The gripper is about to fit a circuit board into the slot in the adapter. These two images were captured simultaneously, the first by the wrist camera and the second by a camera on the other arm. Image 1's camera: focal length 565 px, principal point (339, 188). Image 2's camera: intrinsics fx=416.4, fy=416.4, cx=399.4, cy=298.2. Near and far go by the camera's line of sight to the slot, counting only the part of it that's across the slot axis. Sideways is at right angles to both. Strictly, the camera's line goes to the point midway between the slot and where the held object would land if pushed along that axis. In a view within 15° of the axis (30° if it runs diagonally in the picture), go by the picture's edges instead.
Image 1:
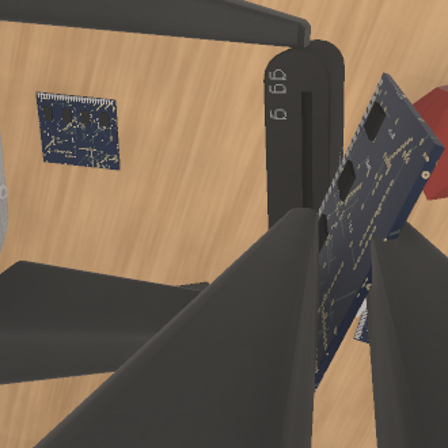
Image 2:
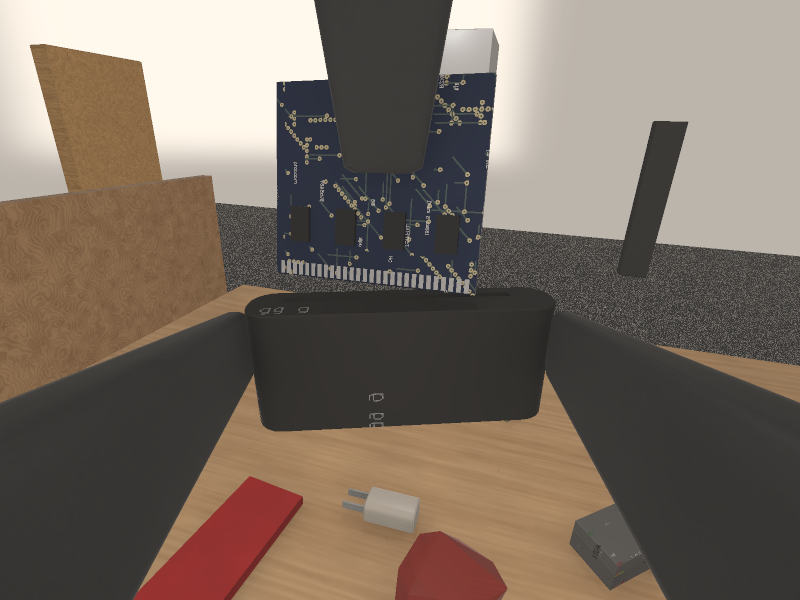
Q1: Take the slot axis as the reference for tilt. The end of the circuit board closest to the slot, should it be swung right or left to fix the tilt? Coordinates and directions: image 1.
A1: It should be swung right.

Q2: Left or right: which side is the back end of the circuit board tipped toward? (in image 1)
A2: Right

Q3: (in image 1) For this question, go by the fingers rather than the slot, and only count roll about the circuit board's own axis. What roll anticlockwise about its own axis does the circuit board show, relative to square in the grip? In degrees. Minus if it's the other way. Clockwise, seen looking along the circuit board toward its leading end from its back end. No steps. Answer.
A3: -25

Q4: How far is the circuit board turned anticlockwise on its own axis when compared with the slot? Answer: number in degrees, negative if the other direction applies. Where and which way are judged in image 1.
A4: -23

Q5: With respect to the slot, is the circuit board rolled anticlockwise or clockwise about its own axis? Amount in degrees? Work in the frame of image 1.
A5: 23° clockwise

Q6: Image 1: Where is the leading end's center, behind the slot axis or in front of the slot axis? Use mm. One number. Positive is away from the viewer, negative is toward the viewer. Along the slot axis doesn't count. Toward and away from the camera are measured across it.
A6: -9.6
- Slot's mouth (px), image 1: (307, 211)
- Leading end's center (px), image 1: (334, 184)
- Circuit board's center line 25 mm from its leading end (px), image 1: (341, 231)
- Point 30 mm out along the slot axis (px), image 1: (283, 264)
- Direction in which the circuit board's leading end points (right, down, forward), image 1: [-0.07, -0.38, 0.92]
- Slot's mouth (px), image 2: (399, 296)
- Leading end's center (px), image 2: (369, 283)
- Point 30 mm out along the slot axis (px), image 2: (399, 179)
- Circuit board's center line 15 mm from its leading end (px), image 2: (371, 228)
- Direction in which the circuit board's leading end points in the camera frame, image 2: [-0.06, 0.98, 0.21]
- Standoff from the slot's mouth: 1.6 mm
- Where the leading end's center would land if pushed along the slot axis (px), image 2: (369, 288)
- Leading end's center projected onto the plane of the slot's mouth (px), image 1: (334, 182)

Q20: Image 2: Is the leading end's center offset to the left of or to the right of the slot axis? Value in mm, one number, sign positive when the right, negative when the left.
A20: -8.0

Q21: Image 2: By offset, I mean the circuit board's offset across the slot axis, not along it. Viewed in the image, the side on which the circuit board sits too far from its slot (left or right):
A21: Left
